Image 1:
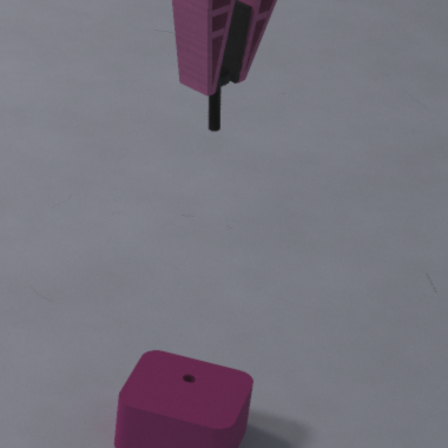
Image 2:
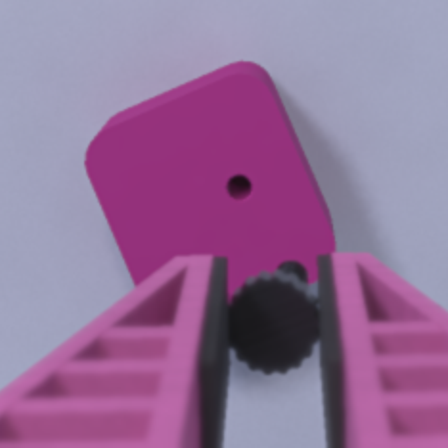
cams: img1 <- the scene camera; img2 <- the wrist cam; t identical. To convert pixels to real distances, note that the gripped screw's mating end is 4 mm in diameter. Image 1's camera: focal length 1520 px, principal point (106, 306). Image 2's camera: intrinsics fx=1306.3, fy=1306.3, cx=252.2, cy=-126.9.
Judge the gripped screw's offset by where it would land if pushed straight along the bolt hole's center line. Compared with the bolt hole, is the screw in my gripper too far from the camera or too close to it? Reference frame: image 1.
It's too far from the camera.
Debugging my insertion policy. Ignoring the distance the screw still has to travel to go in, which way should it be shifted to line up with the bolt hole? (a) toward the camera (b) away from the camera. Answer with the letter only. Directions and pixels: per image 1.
a
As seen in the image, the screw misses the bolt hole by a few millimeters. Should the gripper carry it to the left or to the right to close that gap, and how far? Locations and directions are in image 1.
To the right, 2 mm
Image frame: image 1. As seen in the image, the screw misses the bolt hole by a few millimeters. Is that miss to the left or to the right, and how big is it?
To the left, 2 mm
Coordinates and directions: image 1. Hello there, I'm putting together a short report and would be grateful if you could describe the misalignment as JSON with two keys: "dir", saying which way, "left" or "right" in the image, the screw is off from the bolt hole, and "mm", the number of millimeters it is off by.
{"dir": "left", "mm": 2}
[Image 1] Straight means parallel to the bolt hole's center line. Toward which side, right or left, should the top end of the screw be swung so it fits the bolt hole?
right
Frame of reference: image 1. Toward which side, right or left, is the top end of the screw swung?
left
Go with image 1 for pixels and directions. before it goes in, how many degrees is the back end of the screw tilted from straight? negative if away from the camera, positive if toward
+4°
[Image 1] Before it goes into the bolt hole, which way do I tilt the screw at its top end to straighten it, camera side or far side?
Far side
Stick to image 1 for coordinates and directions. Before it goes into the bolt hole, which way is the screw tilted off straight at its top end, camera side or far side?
Camera side
